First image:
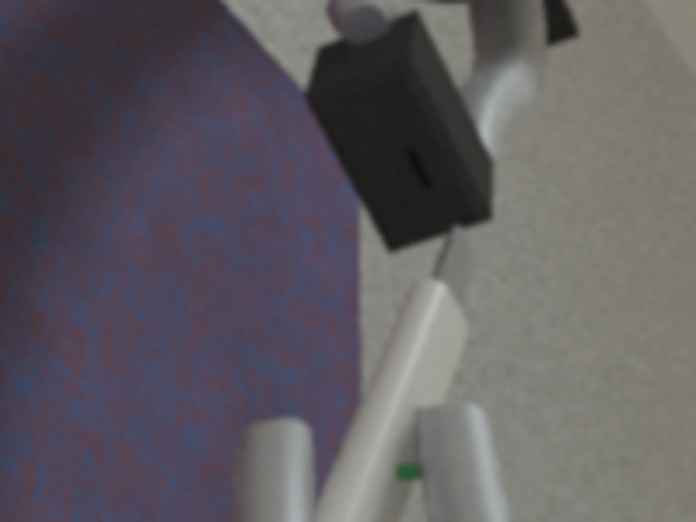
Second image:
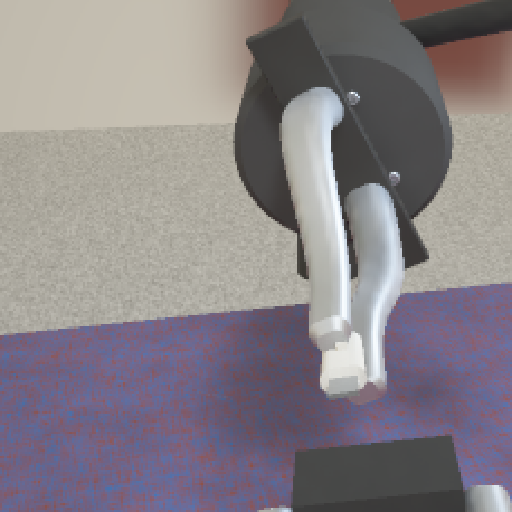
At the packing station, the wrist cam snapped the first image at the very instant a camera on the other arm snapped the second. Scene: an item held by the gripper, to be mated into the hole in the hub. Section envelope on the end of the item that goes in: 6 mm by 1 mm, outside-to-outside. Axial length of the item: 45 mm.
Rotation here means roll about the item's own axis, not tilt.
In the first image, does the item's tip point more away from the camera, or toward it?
Away
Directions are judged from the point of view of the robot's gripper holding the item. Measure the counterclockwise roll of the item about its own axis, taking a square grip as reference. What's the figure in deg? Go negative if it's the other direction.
+21
